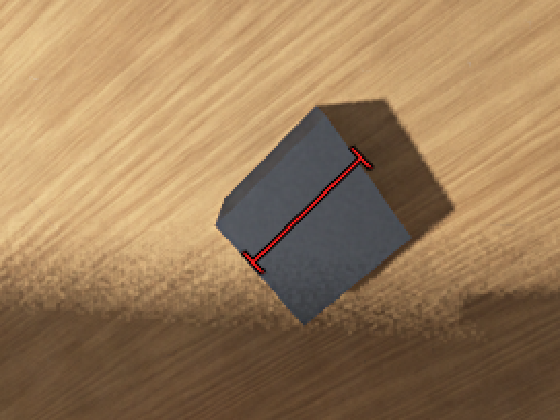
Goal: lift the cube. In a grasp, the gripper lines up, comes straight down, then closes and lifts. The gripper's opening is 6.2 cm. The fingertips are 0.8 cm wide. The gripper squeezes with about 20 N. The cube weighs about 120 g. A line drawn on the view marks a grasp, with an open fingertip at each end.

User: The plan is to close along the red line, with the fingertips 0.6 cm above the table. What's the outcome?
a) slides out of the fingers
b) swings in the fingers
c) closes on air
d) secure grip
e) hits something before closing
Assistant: d
